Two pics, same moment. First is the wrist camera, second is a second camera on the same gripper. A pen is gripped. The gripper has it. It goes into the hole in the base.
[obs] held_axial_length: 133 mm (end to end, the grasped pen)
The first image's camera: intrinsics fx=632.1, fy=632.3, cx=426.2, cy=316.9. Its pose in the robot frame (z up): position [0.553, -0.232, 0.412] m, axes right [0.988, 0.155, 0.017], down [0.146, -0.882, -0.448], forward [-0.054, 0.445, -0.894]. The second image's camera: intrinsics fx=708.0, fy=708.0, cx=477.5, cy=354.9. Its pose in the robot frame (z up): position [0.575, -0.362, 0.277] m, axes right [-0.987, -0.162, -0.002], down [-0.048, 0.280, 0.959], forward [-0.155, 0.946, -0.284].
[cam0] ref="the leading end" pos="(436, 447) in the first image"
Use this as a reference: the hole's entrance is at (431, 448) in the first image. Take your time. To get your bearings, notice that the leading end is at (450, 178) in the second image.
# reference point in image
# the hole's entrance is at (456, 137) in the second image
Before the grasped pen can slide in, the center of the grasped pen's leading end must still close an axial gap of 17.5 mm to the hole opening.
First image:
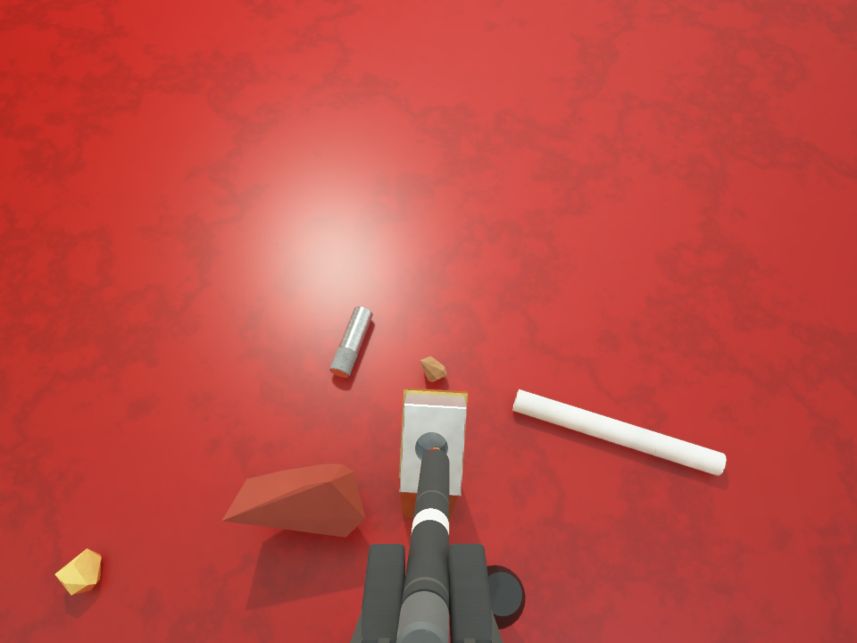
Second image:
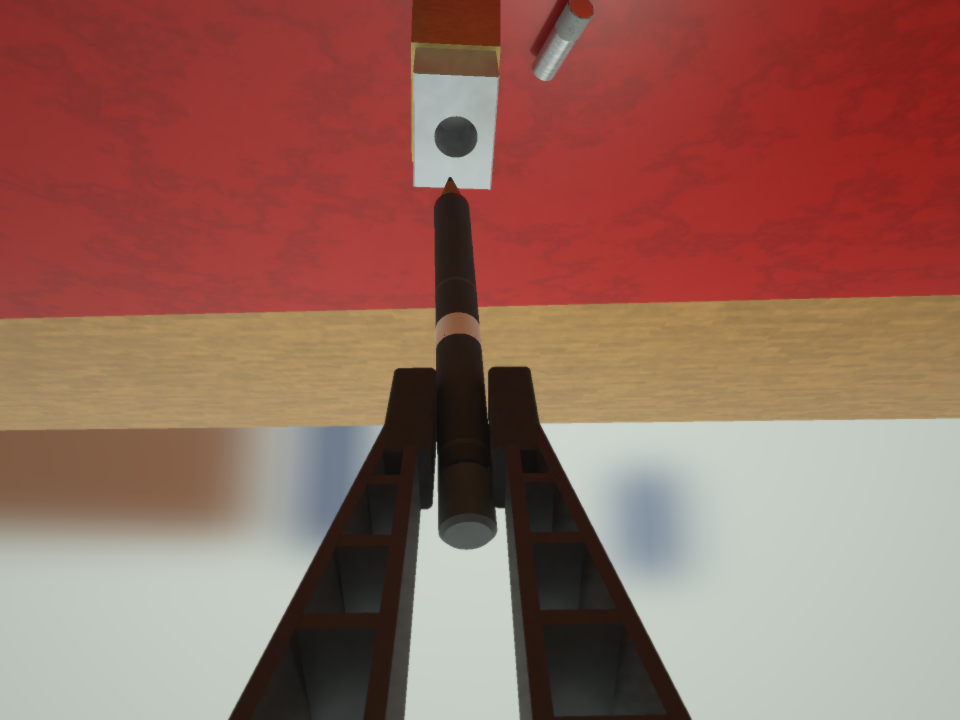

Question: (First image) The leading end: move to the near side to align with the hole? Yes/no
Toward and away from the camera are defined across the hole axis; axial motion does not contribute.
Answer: no
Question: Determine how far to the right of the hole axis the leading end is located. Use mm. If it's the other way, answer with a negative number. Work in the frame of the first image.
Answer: +2.1
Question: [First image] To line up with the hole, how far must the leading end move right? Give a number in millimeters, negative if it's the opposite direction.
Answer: -2.1
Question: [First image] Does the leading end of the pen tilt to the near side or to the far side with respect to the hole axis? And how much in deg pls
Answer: 0 degrees
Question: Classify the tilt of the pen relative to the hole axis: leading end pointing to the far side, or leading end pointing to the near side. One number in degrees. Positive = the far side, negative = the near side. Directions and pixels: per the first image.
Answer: 0
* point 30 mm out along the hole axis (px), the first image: (430, 471)
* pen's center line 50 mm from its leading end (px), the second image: (454, 268)
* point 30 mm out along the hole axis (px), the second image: (456, 180)
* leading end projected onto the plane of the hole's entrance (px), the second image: (450, 153)
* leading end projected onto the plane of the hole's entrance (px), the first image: (436, 435)
